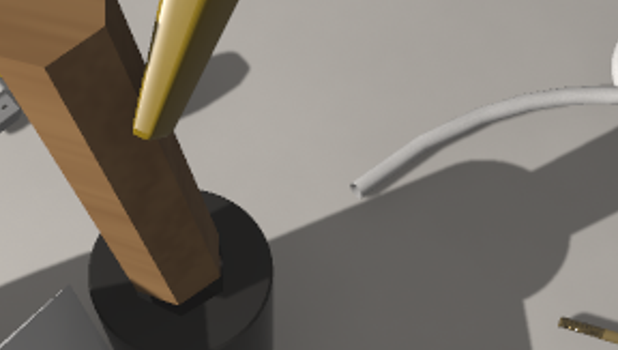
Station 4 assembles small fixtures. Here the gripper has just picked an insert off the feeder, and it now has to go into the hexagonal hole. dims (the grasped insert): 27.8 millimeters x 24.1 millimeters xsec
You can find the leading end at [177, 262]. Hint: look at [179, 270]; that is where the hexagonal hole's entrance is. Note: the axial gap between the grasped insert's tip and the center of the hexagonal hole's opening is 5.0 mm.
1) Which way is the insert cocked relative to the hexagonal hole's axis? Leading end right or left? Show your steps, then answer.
Leading end at [177, 262]
50 mm back along its center line: [112, 138]
If it were straight, that would be at [154, 156]
The difference has a component of 37.7 px left
At about 4.42 px/mm, that's 37.7 / 4.42 = 8.5 mm
Its rear end leans asin(8.5 / 50) = 10° that way, so its leading end points right
Answer: Right
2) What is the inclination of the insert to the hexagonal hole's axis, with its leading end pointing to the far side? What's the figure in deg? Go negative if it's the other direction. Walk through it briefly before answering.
Leading end at [177, 262]
50 mm back along its center line: [112, 138]
If it were straight, that would be at [154, 156]
The difference has a component of 29.3 px to the far side
At about 3.87 px/mm, that's 29.3 / 3.87 = 7.6 mm
Its rear end leans asin(7.6 / 50) = 9° that way, so its leading end points to the near side
Answer: -9
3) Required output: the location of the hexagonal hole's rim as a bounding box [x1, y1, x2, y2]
[136, 228, 223, 313]
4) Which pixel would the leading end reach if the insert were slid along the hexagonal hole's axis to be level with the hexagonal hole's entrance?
[179, 270]
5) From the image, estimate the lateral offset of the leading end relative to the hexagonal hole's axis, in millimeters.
0.1 mm
